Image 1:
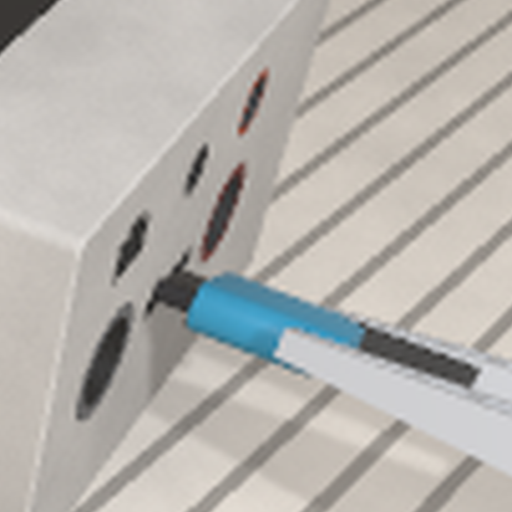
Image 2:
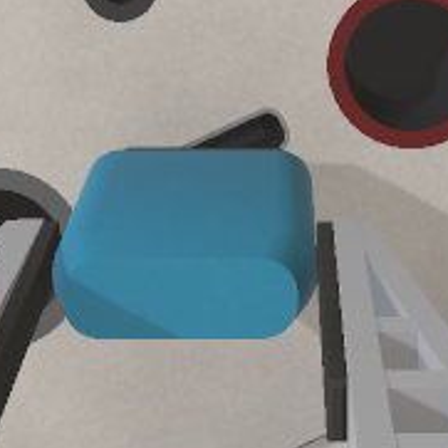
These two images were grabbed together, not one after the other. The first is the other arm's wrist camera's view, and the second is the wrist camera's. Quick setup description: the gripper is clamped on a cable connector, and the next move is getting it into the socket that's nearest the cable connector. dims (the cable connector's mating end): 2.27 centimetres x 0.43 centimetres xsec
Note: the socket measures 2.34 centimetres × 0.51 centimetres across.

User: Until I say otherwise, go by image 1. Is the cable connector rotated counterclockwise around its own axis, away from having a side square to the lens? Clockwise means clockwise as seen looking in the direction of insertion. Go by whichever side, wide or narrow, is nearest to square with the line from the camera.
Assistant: yes

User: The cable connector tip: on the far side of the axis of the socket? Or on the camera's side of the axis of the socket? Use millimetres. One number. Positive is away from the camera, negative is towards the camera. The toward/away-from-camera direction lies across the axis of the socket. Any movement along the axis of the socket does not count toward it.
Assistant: 0

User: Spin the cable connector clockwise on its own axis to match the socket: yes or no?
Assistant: no

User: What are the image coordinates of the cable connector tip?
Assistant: [168, 284]

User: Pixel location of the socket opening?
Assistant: [167, 283]

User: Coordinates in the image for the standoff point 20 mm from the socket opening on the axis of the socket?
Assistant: [257, 318]

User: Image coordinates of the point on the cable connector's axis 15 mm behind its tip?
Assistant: [234, 310]

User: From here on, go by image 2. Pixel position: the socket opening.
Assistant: [203, 161]

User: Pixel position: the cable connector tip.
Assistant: [203, 162]

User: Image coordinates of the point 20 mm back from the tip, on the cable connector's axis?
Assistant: [193, 222]

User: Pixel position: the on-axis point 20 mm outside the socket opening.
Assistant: [193, 221]

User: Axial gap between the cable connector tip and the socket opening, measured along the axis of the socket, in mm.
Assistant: 0 mm

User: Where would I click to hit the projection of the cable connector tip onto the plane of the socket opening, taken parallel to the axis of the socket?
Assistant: [203, 162]

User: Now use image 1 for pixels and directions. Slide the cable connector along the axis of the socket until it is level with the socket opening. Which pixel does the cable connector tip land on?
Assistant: [167, 283]
